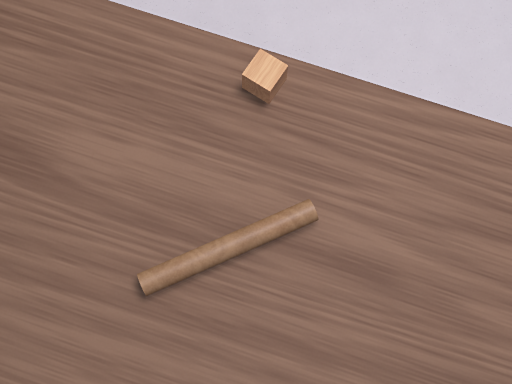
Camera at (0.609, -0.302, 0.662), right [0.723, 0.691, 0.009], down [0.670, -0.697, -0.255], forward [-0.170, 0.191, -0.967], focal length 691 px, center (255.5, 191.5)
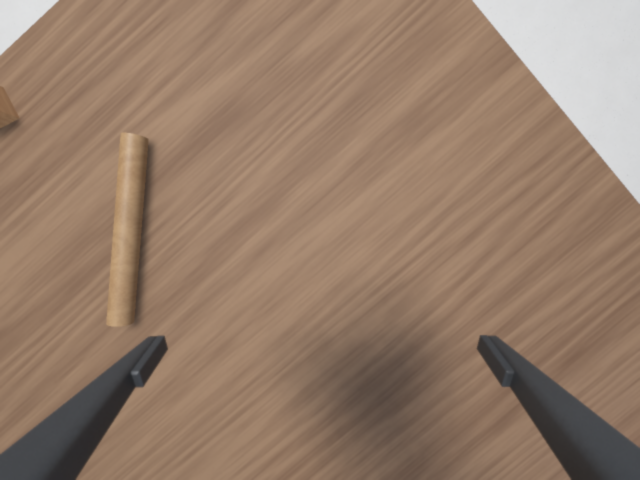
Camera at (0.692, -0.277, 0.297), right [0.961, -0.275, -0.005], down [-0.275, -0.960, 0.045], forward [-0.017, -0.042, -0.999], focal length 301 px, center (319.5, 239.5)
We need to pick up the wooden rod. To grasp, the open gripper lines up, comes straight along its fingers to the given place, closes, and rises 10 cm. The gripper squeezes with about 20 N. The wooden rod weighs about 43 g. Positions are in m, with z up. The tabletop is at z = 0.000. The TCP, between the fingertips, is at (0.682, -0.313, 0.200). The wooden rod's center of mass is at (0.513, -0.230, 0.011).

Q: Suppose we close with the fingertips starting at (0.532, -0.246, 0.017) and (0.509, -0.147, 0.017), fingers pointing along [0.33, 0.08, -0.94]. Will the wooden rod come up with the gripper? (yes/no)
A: no
